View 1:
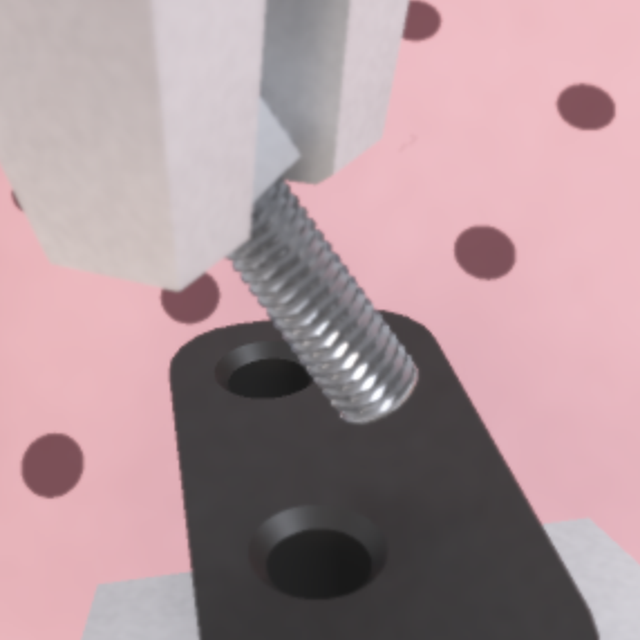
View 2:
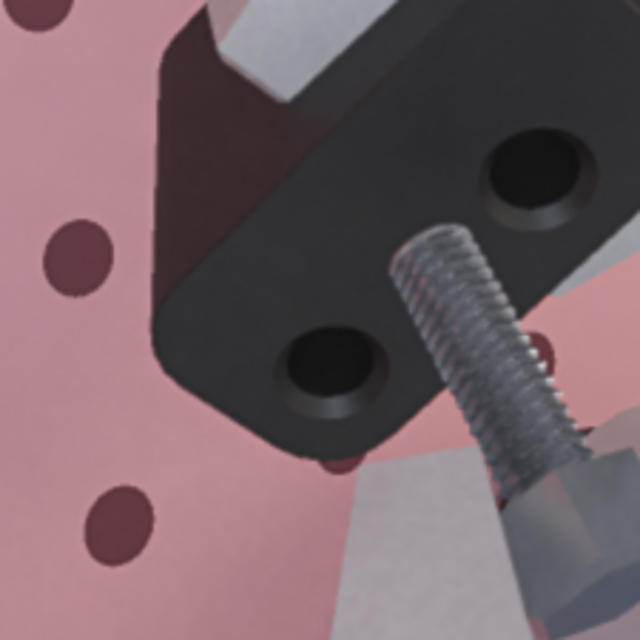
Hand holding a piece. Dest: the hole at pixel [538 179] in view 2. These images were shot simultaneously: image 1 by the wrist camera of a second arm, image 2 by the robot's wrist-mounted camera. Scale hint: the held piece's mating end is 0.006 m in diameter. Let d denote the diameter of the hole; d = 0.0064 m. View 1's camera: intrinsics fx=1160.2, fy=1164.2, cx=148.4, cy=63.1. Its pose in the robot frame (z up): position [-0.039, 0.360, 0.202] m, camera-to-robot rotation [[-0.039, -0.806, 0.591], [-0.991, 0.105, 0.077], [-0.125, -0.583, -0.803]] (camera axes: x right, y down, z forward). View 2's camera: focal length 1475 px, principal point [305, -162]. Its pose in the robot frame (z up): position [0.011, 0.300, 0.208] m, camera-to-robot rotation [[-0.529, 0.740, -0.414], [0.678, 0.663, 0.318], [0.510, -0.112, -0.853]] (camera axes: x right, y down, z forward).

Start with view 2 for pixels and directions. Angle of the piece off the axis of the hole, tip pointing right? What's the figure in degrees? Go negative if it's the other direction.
-11.6
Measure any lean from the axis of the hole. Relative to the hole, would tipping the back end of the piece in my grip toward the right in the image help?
No
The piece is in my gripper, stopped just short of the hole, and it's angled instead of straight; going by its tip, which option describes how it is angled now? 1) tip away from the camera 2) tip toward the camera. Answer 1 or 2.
2
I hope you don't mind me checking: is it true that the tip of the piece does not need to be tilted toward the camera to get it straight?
Yes
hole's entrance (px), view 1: [317, 549]
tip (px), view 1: [379, 392]
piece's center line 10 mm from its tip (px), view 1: [295, 274]
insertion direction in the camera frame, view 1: [0.12, 0.96, 0.27]
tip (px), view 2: [429, 251]
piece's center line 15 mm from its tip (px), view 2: [542, 463]
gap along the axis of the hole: 6.1 mm
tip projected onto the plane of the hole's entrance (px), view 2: [415, 195]
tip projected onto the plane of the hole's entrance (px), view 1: [386, 474]
